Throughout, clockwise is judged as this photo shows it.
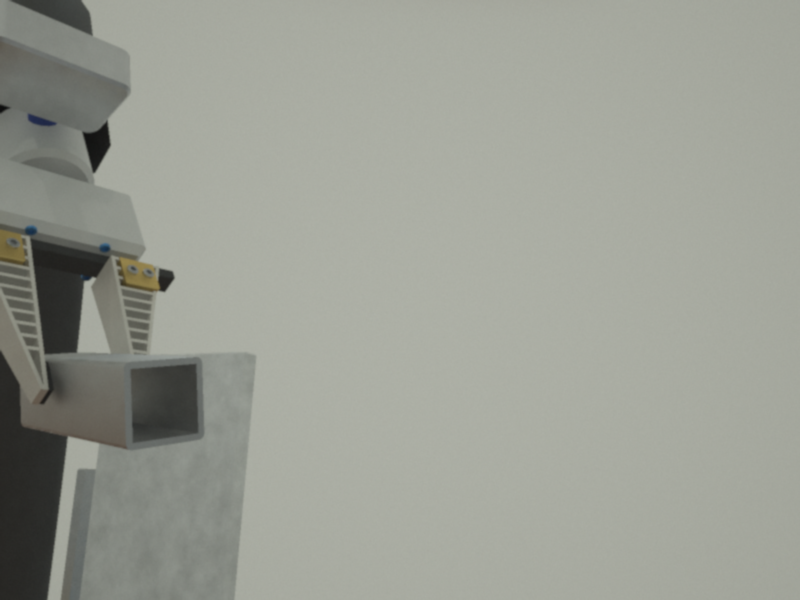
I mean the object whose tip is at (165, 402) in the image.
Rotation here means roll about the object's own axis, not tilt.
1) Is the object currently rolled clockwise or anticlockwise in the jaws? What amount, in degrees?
Anticlockwise, 11.3°

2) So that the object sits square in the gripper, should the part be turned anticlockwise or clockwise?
Clockwise
